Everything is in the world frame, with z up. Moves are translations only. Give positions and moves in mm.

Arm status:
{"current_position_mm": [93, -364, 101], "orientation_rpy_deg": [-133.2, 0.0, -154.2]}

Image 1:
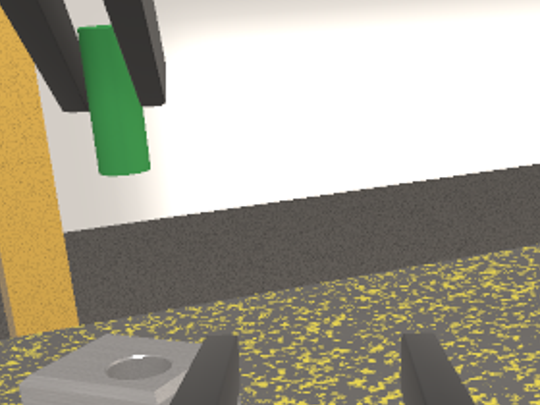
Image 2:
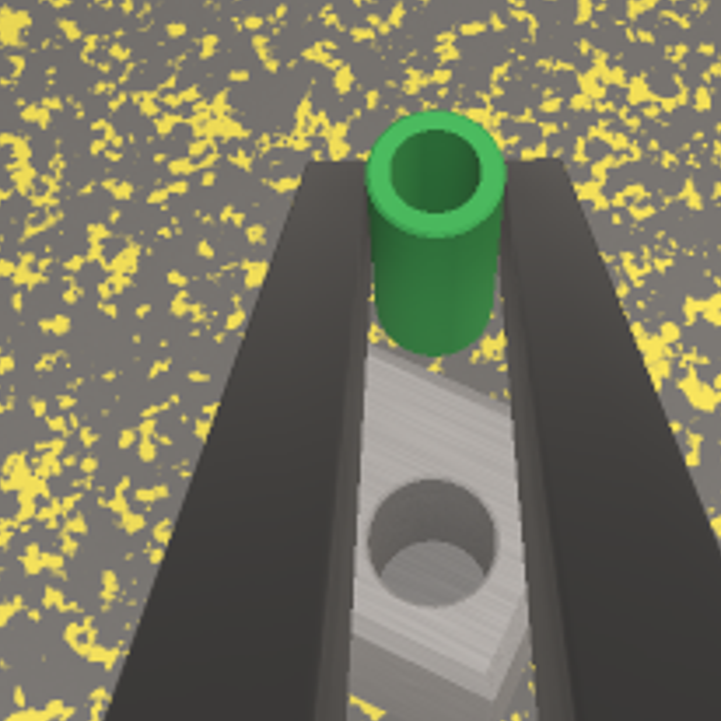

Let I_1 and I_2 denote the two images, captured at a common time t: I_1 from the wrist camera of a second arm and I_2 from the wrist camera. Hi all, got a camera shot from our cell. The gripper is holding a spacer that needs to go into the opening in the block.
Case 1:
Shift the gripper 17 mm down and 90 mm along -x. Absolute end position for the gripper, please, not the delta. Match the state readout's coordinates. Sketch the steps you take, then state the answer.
Now at [93, -364, 101]
Move by [-90, 0, -17]
x: 93 - 90 = 3
y: -364 + 0 = -364
z: 101 - 17 = 84
Answer: [3, -364, 84]
